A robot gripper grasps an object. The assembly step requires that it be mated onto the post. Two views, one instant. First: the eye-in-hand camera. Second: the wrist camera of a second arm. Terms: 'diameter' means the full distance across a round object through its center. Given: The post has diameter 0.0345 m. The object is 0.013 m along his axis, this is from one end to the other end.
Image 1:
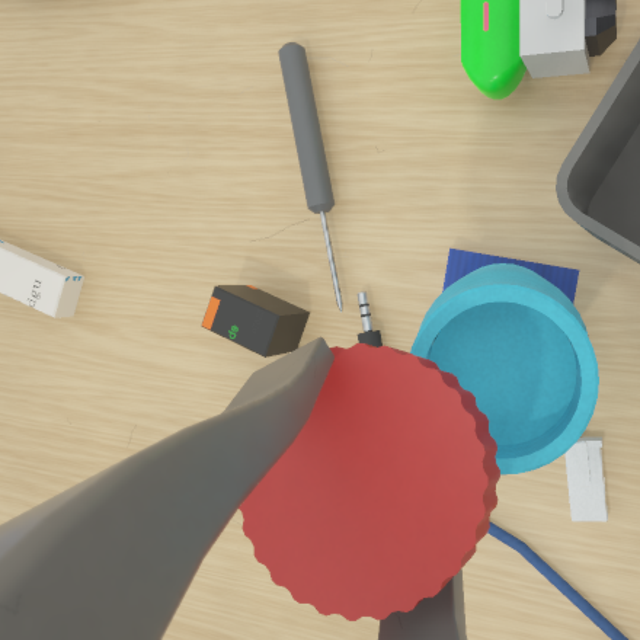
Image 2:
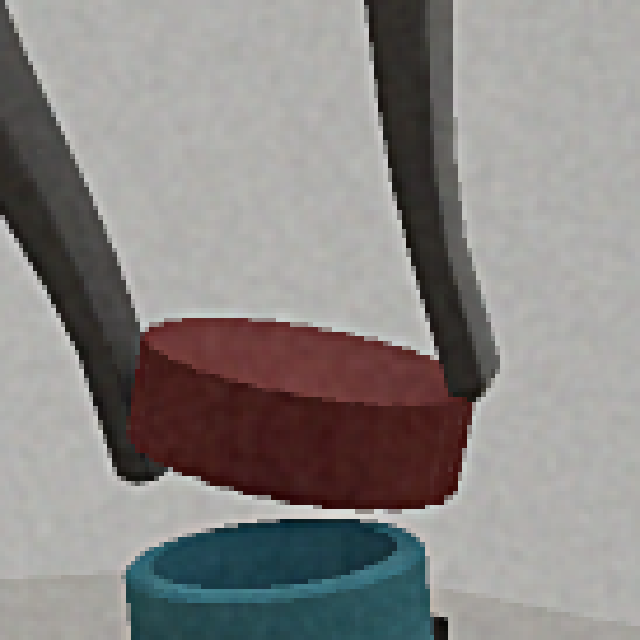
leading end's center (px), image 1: (381, 470)
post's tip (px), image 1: (501, 380)
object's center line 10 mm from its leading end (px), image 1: (362, 475)
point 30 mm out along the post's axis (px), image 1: (500, 422)
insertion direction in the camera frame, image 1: [0.10, -0.03, 0.99]
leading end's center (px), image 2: (291, 457)
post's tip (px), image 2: (273, 554)
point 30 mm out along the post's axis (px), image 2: (247, 295)
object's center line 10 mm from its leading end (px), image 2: (305, 381)
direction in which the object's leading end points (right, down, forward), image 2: [-0.14, 0.94, 0.30]
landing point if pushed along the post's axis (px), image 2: (295, 501)
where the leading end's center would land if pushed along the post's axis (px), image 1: (386, 460)
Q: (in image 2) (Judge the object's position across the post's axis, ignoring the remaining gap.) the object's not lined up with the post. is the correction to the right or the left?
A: to the left
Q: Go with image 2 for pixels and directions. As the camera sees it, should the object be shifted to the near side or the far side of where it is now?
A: the near side
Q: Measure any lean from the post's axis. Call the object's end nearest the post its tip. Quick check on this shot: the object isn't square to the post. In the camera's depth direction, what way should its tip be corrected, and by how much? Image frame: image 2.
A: Toward the camera, 3°
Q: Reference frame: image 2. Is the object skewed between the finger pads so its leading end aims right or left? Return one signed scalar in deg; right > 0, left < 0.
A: -27
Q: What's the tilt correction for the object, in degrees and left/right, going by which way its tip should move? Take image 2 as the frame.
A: 15° right
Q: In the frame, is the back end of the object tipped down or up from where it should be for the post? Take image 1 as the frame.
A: up
